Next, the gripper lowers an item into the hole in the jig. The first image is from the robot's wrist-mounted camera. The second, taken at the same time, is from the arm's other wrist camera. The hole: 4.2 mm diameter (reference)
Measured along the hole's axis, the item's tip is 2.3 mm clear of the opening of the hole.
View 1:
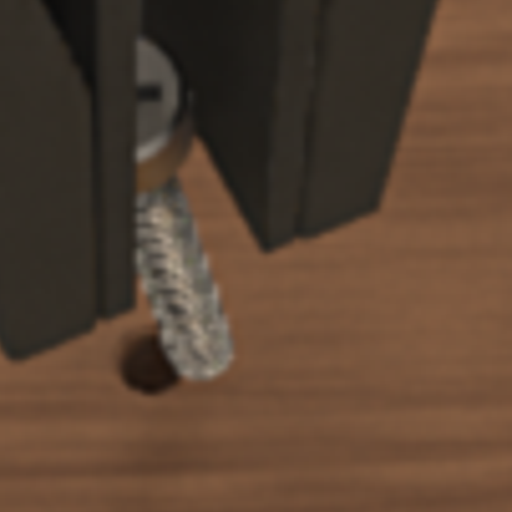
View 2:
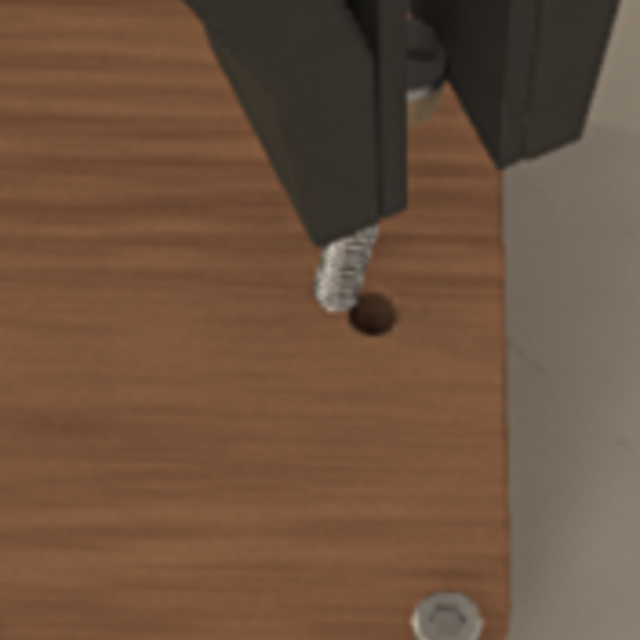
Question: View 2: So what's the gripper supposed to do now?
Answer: Swing the item's rear end 6 degrees to the left and 3 degrees toward the viewer, pivoting on its leading end. Move the item 3.3 mm to the right. Then push it straight in.
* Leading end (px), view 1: [202, 351]
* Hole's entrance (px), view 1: [150, 361]
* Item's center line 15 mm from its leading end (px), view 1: [166, 249]
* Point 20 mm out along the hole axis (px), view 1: [134, 205]
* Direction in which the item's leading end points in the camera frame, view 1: [0.15, 0.25, 0.96]
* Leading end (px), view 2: [335, 292]
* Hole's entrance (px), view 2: [373, 311]
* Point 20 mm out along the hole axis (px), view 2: [384, 194]
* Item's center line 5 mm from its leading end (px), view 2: [343, 262]
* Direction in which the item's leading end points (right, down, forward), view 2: [-0.17, 0.40, 0.90]
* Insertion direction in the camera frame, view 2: [-0.06, 0.35, 0.93]
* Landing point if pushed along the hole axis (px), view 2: [334, 305]
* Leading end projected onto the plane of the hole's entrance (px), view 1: [203, 368]
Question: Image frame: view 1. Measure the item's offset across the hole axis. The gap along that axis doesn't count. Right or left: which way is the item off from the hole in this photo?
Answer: It's off to the right.
